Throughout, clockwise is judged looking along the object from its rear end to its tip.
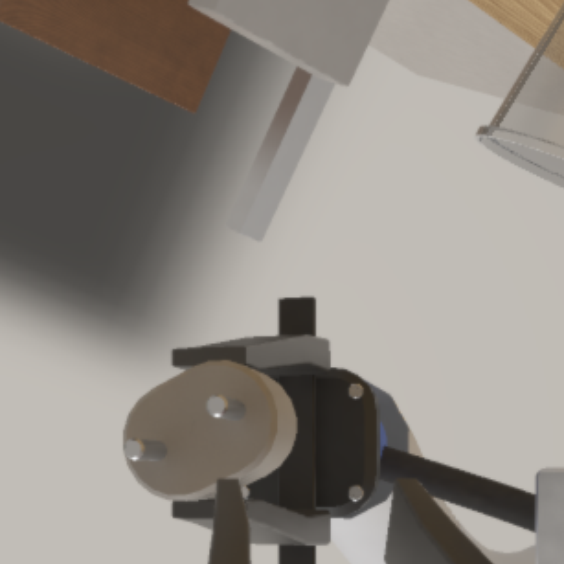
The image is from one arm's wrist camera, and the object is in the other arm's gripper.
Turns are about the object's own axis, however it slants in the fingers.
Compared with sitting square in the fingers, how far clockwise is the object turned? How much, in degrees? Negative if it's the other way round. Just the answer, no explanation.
26
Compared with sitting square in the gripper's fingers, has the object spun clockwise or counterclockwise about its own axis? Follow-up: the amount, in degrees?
26 deg clockwise
